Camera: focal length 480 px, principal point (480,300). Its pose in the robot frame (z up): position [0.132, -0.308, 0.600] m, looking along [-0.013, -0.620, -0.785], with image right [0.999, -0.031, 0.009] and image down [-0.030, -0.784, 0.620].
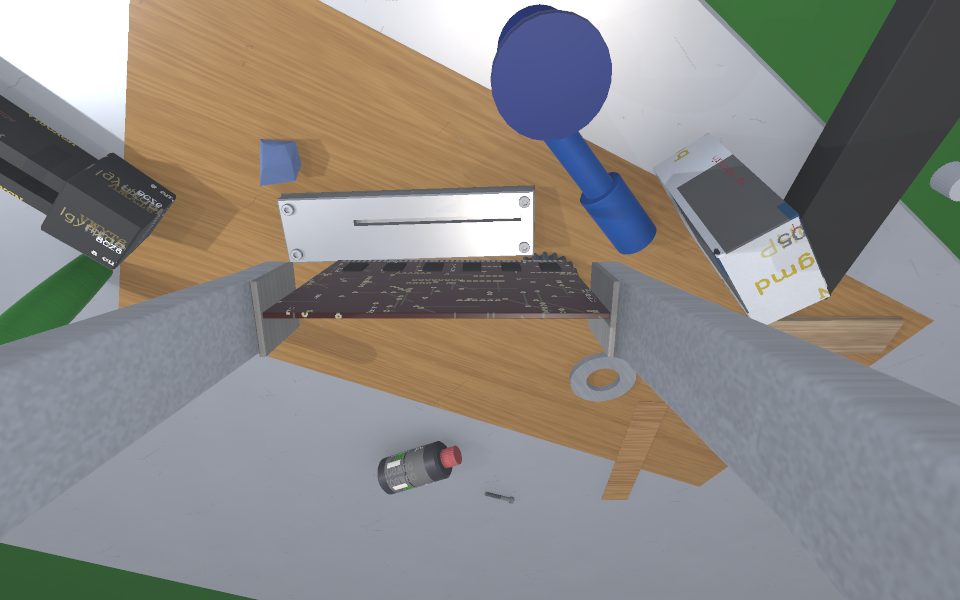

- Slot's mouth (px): (437,220)
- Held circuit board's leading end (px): (451,261)
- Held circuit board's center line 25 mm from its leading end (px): (447,276)
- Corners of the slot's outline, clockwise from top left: (354,220), (520,214), (520,220), (355,226)
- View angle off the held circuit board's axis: 12°
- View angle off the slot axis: 15°
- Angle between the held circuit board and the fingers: 0°
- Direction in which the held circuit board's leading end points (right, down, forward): [0.00, -0.28, 0.96]
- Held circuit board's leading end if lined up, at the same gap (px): (422,269)
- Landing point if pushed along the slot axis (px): (459,214)
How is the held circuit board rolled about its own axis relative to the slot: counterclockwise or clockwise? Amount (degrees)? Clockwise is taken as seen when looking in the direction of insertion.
Clockwise, 2°
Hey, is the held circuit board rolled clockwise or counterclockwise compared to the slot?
Clockwise
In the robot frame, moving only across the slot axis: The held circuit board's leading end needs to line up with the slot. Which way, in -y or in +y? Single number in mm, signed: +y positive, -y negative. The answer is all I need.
-3
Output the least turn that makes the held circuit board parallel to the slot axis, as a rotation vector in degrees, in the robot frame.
[8, 0, 0]
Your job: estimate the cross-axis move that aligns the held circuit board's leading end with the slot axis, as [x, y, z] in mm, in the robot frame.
[-11.8, -2.6, 0.7]
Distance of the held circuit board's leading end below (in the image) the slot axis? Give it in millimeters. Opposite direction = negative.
-3
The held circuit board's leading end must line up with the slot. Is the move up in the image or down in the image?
Down
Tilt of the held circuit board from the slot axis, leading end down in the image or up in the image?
Down
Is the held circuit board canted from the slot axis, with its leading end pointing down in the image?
Yes
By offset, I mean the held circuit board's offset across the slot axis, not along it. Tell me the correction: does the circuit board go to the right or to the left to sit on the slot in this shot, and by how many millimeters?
To the left, 12 millimeters
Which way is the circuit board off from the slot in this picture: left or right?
right
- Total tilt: 8°
